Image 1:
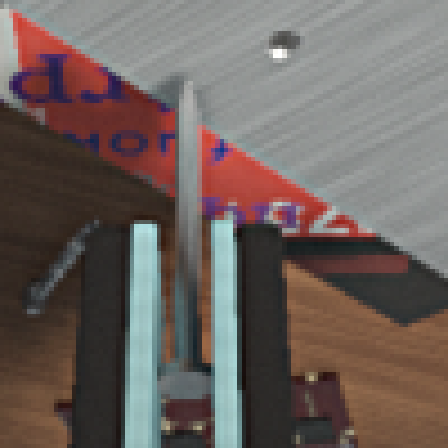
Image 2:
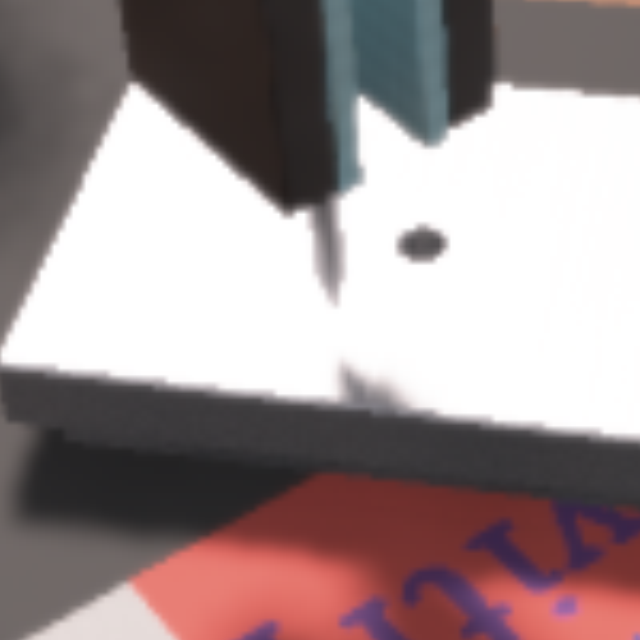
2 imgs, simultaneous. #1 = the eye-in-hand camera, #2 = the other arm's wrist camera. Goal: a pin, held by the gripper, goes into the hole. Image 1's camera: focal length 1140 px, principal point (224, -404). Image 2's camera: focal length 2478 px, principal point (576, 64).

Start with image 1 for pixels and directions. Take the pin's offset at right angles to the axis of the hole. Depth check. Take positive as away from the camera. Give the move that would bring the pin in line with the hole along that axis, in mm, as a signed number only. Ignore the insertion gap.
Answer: -3.1
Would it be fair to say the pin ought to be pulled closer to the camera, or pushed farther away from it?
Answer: pulled
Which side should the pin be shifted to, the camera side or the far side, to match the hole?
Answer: The camera side, 3.1 mm.
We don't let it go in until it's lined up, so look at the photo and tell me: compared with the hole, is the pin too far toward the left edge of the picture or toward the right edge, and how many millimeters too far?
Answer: Toward the left edge, 10.6 mm
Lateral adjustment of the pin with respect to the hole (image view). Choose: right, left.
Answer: Right
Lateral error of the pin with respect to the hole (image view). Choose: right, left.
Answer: Left
